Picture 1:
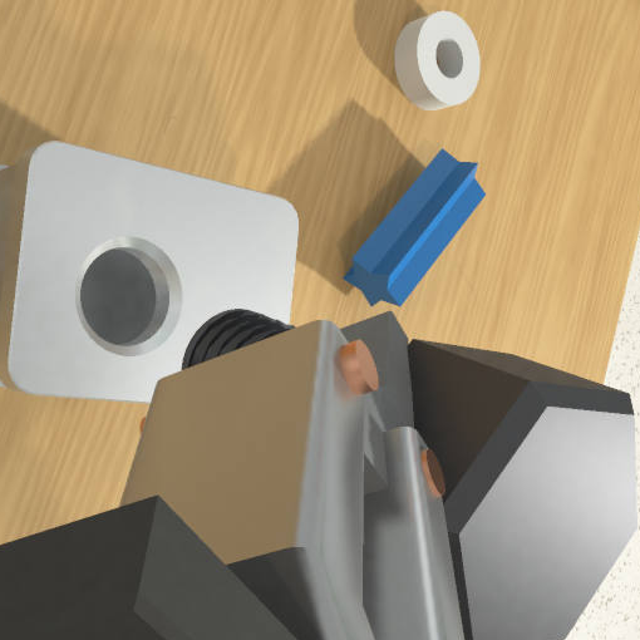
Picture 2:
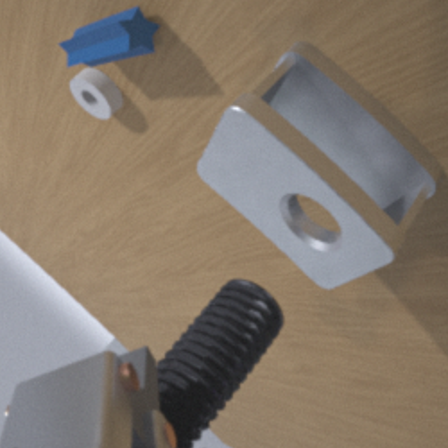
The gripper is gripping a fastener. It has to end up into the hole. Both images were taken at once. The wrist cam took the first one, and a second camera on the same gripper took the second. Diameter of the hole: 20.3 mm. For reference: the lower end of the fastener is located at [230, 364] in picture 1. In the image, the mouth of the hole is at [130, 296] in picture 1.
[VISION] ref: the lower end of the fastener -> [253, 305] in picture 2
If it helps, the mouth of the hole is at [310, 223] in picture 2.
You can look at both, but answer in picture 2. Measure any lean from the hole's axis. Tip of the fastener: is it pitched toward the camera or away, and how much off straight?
Away, 13.1°
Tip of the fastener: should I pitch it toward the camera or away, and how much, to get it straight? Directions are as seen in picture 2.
Toward, 13.1°
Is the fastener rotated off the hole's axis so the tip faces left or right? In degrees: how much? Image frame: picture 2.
left, 1.4°
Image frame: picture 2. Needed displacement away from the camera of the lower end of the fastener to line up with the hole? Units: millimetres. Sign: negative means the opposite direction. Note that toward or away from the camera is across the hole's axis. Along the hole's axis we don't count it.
+12.0
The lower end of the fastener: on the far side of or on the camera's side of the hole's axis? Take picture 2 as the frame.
camera's side
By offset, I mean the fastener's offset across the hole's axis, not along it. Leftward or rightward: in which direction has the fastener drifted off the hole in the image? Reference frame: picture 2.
Rightward
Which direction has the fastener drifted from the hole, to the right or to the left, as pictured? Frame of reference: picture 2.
It has drifted to the right.
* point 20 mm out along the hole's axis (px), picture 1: [181, 294]
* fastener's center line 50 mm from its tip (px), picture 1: [443, 473]
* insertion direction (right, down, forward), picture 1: [-0.59, -0.03, 0.81]
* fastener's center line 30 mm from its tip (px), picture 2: [189, 387]
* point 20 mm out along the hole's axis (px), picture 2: [276, 266]
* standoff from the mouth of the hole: 39.1 mm
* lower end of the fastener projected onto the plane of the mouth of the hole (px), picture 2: [328, 211]
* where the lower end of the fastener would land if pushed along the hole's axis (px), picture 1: [123, 356]
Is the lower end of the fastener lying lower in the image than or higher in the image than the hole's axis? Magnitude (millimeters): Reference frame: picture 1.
lower, 12.1 mm
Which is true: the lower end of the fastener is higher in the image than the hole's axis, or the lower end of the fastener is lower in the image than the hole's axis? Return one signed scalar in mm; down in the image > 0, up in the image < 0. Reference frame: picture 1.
+12.1
